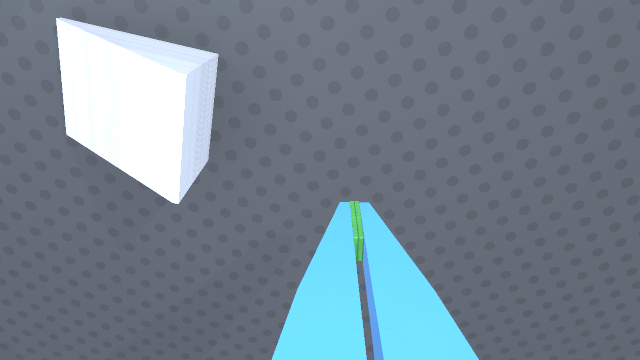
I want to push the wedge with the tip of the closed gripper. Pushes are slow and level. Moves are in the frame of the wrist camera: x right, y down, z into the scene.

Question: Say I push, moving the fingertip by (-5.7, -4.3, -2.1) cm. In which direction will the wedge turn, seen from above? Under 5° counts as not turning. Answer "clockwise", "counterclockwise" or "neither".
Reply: counterclockwise
